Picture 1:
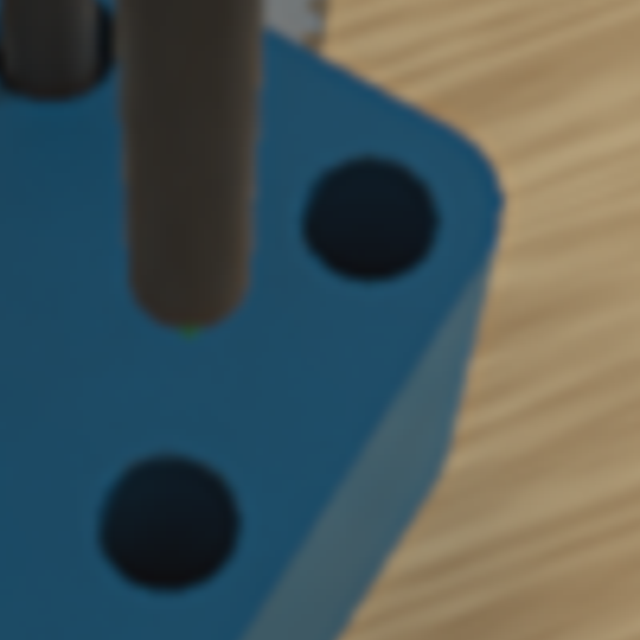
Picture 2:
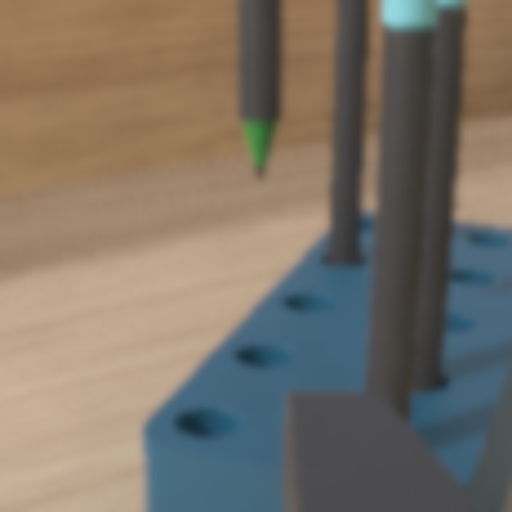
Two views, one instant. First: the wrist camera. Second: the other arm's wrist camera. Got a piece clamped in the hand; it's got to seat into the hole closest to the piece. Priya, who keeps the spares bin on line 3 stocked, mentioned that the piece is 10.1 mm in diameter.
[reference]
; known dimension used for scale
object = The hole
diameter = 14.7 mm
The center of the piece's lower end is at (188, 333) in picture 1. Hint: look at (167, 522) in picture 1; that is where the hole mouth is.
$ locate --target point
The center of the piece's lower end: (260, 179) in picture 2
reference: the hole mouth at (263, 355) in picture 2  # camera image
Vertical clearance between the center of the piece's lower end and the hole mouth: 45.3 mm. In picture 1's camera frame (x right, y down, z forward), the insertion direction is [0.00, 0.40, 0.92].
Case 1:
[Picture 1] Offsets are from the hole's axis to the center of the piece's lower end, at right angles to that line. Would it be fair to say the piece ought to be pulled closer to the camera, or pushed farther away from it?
pulled

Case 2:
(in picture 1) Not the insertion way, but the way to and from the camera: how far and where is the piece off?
1 mm too far from the camera

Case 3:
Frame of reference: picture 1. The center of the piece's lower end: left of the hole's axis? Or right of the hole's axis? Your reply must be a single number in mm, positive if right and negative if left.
+2

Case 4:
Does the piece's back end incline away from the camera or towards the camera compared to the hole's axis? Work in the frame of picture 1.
Towards

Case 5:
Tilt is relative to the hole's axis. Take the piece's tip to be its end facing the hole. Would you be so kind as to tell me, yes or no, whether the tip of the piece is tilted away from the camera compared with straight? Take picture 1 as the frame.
Yes
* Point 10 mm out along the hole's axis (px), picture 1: (166, 488)
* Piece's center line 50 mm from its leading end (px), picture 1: (189, 91)
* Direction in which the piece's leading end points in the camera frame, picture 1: [0.00, 0.35, 0.94]
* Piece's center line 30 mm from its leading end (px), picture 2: (260, 51)
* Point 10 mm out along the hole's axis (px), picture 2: (264, 317)
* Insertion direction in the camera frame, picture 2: [0.00, 0.92, 0.39]
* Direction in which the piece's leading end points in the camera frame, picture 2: [0.01, 0.94, 0.34]
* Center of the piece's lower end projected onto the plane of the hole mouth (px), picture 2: (256, 358)
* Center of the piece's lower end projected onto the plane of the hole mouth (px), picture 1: (188, 509)
